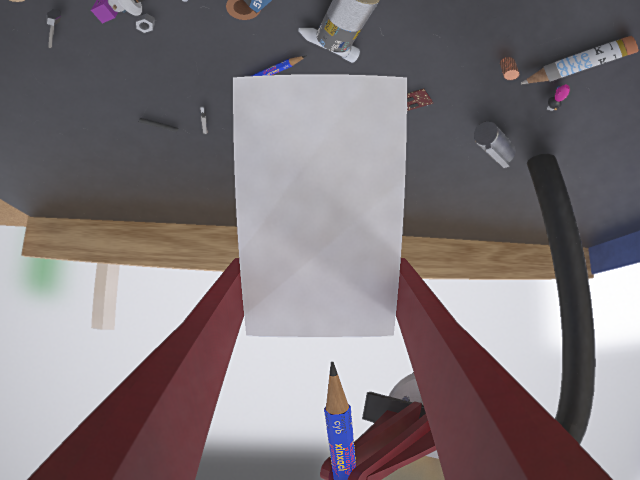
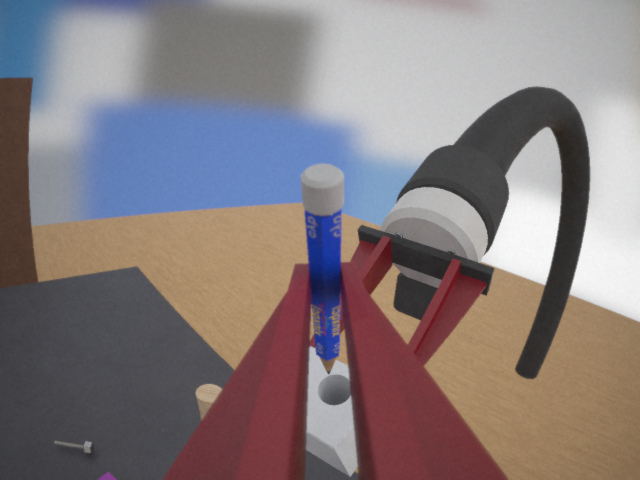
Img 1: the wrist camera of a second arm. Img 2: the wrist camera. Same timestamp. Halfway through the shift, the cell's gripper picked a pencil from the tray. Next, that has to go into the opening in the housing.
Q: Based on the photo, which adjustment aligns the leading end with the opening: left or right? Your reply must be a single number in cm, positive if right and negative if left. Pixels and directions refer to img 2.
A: 0.0
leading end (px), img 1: (332, 362)
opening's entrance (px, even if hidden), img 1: (332, 315)
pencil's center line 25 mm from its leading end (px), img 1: (338, 420)
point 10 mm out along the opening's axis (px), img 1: (332, 343)
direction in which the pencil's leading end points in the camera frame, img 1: [-0.11, -0.97, -0.20]
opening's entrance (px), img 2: (334, 389)
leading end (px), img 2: (328, 373)
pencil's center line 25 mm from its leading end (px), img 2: (327, 340)
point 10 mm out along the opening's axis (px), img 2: (331, 380)
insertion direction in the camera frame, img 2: [0.17, 0.73, 0.66]
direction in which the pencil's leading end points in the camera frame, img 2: [0.03, 0.74, 0.67]
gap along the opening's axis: 1.7 cm
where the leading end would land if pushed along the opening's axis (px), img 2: (334, 390)
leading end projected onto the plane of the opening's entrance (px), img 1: (333, 314)
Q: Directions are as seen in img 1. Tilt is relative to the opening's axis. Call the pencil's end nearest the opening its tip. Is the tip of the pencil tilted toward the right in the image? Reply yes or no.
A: no
